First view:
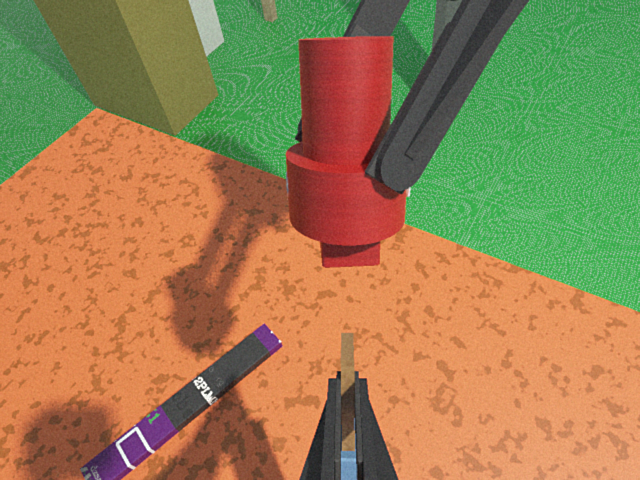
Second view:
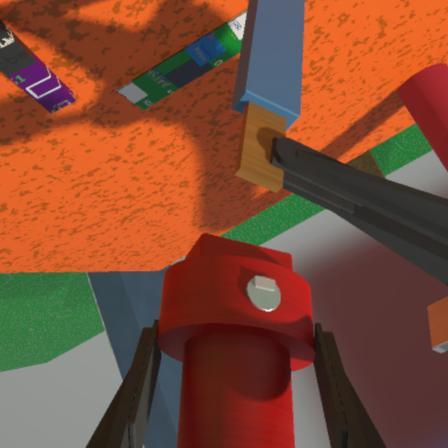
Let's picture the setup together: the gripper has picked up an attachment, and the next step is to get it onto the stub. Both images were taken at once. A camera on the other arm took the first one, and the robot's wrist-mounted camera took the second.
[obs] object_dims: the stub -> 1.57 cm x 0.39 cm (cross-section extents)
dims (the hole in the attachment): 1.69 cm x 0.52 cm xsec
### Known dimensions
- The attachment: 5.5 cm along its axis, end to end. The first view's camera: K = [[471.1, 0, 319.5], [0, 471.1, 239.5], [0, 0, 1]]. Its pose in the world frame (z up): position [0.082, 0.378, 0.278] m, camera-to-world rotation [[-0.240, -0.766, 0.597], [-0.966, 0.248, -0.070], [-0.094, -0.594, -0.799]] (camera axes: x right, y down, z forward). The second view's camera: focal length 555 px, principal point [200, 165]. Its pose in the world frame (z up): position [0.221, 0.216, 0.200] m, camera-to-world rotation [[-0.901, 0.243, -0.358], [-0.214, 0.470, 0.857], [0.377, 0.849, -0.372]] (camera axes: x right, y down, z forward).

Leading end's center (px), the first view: [346, 245]
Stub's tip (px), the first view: [347, 345]
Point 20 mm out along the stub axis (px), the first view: [346, 284]
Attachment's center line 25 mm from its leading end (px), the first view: [346, 161]
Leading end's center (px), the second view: [237, 255]
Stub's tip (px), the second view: [258, 180]
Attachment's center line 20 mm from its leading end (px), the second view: [237, 322]
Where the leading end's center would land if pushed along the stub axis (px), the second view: [247, 175]
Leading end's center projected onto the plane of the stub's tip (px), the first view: [347, 338]
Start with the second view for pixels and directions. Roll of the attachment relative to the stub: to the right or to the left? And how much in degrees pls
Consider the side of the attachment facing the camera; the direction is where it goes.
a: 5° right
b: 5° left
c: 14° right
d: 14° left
b
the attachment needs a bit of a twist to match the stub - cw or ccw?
cw
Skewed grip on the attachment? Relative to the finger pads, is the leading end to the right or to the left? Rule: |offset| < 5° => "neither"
neither
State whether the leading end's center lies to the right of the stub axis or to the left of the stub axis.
Left
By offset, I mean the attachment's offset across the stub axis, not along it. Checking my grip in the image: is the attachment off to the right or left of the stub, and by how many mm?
Left, 3.7 mm
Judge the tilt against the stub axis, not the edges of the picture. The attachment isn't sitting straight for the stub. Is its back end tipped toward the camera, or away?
Away
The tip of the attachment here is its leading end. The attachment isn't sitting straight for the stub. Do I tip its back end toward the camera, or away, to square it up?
Toward
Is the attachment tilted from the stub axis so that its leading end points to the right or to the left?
Left
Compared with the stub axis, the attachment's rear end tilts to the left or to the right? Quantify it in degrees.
5° right
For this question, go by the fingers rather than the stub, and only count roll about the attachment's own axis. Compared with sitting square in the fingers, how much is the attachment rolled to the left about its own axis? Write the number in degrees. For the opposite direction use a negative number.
-23
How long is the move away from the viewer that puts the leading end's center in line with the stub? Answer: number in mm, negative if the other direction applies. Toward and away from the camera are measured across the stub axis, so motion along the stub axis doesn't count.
1.9
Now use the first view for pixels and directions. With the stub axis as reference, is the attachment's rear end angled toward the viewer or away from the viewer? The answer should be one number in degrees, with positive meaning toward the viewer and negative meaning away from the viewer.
6
